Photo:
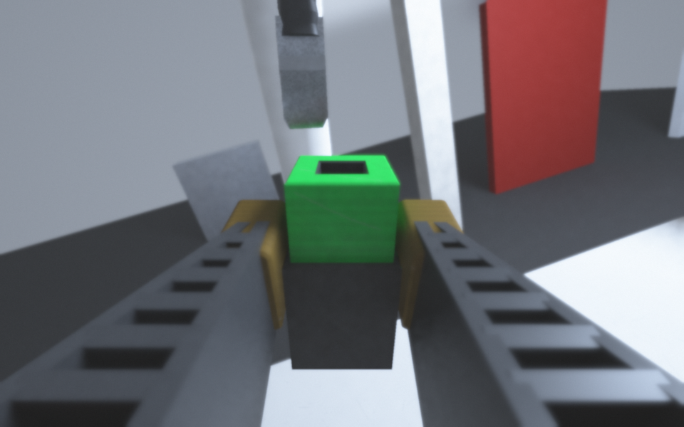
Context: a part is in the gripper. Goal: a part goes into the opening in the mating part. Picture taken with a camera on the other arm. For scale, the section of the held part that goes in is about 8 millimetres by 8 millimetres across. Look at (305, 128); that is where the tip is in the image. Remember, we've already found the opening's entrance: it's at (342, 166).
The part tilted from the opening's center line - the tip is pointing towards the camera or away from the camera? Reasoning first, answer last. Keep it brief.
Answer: If it were straight, the part would be seen about 81° from end-on
It's seen about 90° from end-on
Its tail end leans 90 - 81 = 9° away from the camera, so its tip points towards the camera
So: towards
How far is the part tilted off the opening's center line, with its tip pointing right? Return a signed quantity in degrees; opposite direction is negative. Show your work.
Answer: Tip at (305, 128)
20 mm back along its center line: (297, 12)
If it were straight, that would be at (299, 6)
The difference has a component of 3.7 px left
At about 5.8 px/mm, that's 3.7 / 5.8 = 0.6 mm
Its tail end leans asin(0.6 / 20) = 2° that way, so its tip points right
So: +2
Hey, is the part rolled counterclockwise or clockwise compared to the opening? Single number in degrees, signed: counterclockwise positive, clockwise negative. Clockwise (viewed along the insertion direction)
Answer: +12
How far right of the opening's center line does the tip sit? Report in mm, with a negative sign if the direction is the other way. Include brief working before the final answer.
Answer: Tip at (305, 128), opening at (342, 166)
Gap along the axis ≈ 7.1 mm
Pushed straight in, it lands at (307, 163)
Its miss has a component of 34.6 px left
Scale that way ≈ 4.94 px/mm
Offset = 34.6 / 4.94 = 7.0 mm
So: -7.0
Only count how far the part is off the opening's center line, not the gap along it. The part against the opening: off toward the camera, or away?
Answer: away
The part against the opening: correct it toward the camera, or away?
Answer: toward the camera
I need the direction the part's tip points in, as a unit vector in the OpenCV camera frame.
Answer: [0.04, 0.96, 0.27]
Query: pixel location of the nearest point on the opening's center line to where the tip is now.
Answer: (342, 130)
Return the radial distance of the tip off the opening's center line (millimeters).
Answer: 7.5 mm
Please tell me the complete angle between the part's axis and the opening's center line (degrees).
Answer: 9 deg
